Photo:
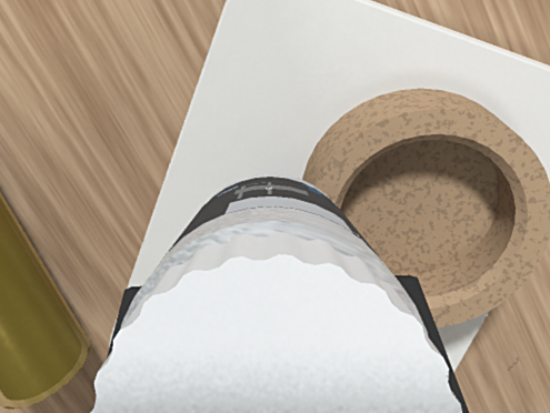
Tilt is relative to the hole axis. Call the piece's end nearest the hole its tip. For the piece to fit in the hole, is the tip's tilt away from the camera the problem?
Yes
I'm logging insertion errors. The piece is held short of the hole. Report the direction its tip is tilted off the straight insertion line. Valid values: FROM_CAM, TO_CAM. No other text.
FROM_CAM
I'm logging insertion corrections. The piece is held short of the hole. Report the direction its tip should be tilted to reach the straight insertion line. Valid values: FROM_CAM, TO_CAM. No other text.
TO_CAM
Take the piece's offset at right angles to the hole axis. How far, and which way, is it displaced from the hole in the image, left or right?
34.5 mm left
